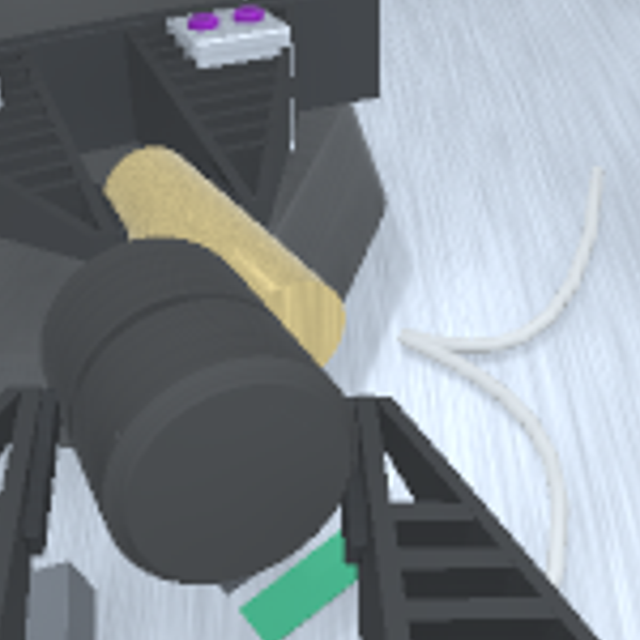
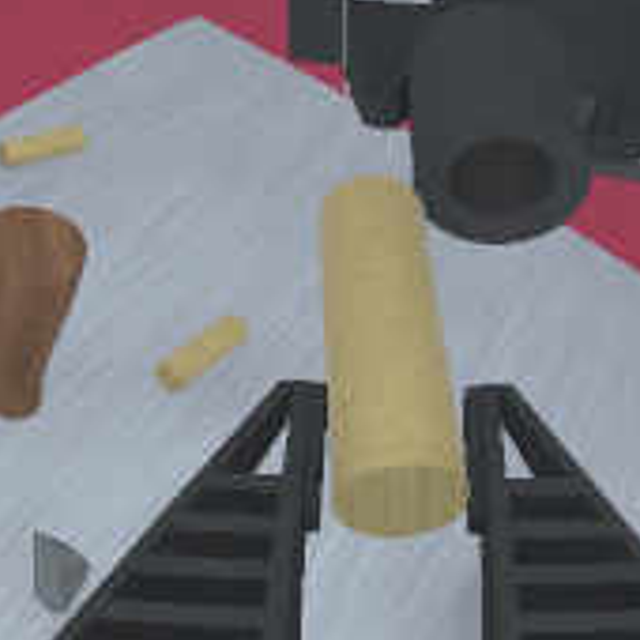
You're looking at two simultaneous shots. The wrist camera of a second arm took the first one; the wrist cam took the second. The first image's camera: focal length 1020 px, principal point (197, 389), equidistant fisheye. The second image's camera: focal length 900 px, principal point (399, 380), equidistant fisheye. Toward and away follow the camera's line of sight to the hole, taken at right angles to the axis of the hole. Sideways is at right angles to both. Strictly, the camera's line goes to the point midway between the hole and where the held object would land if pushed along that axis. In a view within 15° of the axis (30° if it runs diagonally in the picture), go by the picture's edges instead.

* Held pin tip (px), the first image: (292, 336)
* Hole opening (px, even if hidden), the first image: (148, 339)
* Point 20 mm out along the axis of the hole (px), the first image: (100, 262)
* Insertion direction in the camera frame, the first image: [0.32, 0.49, -0.81]
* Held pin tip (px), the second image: (371, 217)
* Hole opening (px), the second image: (502, 182)
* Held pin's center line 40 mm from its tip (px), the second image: (400, 489)
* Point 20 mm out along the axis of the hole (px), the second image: (516, 307)
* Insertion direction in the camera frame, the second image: [0.00, -0.82, 0.57]
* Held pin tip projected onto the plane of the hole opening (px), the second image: (371, 208)
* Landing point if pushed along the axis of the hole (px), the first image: (298, 342)
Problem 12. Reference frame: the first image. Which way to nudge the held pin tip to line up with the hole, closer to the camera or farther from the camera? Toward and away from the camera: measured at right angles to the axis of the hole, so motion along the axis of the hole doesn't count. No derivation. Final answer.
Closer
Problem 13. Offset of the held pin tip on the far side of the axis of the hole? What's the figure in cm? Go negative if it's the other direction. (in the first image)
1.16
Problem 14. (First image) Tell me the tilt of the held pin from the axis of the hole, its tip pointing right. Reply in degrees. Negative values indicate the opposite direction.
3
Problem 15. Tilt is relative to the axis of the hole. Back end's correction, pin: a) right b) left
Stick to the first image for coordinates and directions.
a
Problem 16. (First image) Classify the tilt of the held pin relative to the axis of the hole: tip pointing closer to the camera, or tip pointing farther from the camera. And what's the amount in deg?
Farther, 6°
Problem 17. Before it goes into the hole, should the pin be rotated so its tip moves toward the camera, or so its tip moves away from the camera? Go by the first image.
It should be rotated so its tip moves toward the camera.
